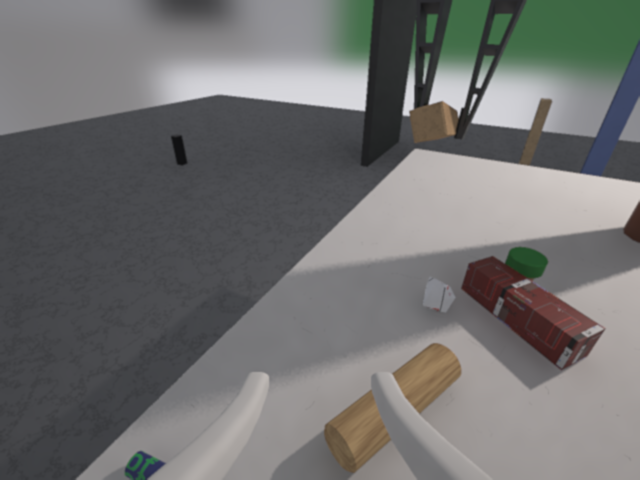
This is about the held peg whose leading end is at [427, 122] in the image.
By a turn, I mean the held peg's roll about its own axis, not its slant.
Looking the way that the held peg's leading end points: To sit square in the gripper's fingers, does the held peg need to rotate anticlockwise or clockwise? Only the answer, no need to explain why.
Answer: anticlockwise

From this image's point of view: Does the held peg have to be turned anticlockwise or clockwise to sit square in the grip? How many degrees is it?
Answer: clockwise, 22°

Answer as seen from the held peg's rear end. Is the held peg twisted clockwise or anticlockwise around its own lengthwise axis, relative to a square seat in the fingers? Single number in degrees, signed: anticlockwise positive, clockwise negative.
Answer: -22

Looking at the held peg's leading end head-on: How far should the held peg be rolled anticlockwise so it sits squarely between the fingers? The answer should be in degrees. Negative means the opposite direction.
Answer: -22

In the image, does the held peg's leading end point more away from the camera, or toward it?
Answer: toward
